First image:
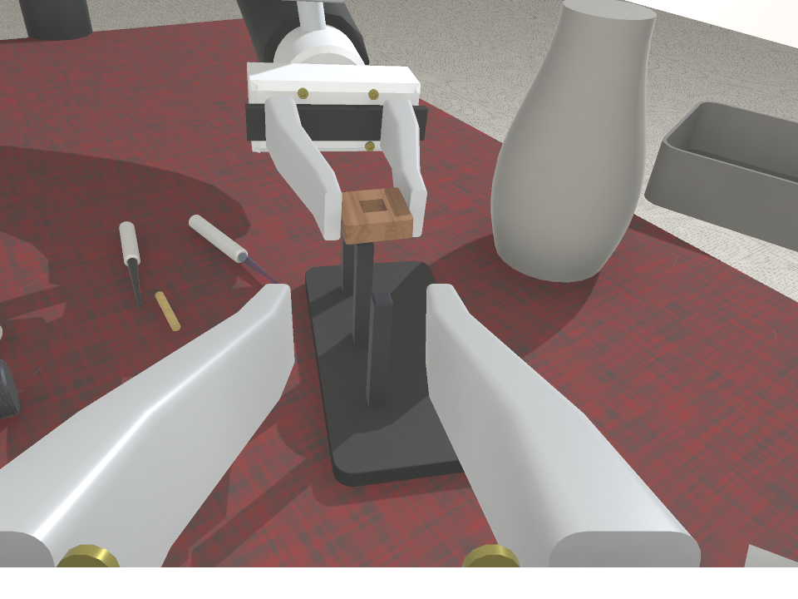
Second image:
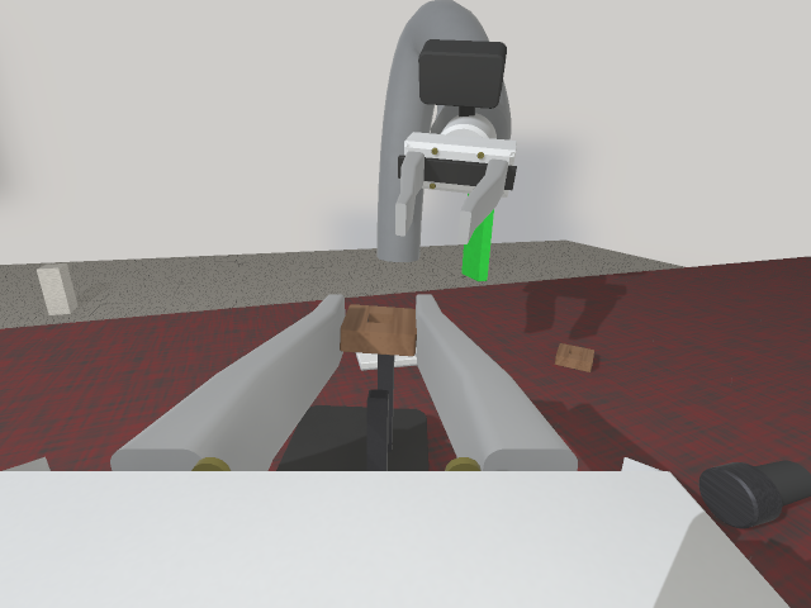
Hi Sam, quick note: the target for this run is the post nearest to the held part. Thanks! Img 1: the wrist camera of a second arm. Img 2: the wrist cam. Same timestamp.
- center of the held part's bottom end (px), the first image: [373, 224]
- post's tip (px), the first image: [364, 239]
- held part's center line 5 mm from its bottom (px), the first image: [373, 212]
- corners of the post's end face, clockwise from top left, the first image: [357, 236], [369, 236], [372, 243], [359, 243]
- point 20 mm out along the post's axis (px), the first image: [366, 196]
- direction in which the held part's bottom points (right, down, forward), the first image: [-0.02, 0.79, 0.61]
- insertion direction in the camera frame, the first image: [-0.07, 0.80, 0.60]
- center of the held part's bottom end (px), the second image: [379, 338]
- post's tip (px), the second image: [378, 393]
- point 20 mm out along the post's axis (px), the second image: [378, 341]
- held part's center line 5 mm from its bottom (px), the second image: [380, 326]
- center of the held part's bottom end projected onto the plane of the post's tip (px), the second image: [379, 375]
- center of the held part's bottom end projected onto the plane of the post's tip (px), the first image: [371, 256]
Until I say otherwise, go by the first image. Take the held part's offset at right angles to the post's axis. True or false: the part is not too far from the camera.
True
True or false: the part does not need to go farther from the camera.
False
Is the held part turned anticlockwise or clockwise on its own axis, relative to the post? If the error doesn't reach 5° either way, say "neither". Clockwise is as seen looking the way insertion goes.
neither
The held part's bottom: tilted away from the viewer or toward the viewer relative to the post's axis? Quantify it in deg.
0°
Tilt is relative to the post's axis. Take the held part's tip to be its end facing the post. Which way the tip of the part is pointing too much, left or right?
It points too much to the right.
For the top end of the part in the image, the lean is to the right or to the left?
left
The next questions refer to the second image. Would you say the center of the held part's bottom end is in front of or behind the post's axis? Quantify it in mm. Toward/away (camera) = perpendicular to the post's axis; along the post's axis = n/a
behind, 13 mm
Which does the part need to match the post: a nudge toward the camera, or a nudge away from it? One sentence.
It needs a nudge toward the camera.
